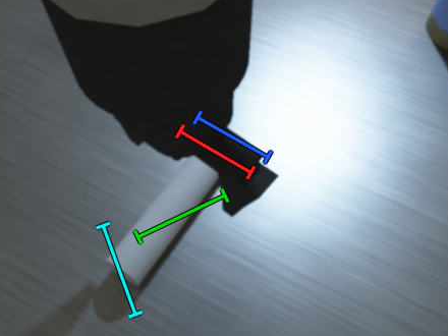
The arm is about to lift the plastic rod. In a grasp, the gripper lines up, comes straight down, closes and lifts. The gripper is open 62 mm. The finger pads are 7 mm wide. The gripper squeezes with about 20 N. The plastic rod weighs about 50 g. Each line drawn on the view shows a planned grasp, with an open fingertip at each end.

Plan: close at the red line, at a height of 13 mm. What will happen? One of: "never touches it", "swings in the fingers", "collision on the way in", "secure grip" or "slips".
secure grip
